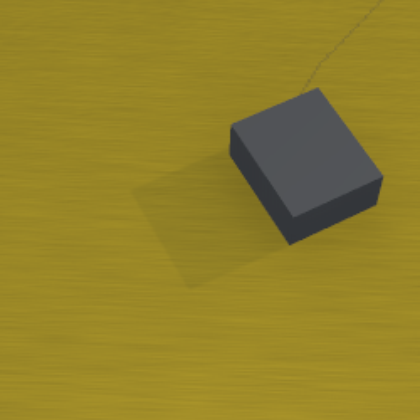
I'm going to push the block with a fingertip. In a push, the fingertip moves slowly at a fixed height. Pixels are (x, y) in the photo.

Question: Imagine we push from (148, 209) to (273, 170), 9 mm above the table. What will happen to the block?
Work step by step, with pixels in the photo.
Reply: In the photo, it goes mostly right.
The center of mass is at (304, 165). Projected to the push's height, it's at (304, 159).
The push's line passes through the center of mass.
Pushing right, through the center of mass, slides it with almost no turn.
Answer: It slides along with almost no turn.
